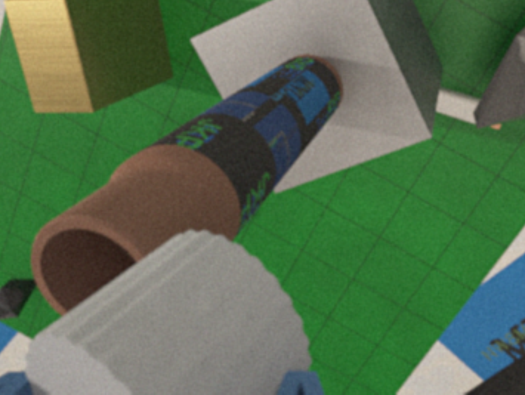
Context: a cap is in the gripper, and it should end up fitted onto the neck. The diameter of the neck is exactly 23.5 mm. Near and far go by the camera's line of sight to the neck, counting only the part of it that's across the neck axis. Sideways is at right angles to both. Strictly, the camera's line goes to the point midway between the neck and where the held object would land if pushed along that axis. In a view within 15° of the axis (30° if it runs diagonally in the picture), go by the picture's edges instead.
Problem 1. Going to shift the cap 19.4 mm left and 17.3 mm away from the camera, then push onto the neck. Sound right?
No. Tilt the cap's rear end 11.3° right and 10.1° towards the camera, pivoting on its leading end. Then make that move, and push it straight on.
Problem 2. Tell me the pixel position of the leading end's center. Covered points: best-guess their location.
(229, 318)
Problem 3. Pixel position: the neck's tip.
(93, 280)
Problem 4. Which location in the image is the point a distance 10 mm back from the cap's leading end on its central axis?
(162, 389)
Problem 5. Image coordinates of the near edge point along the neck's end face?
(126, 239)
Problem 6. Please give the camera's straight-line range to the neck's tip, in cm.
9.0 cm
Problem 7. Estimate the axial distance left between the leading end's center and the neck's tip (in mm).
3.9 mm
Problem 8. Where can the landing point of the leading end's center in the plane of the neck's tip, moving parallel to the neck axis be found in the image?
(244, 295)
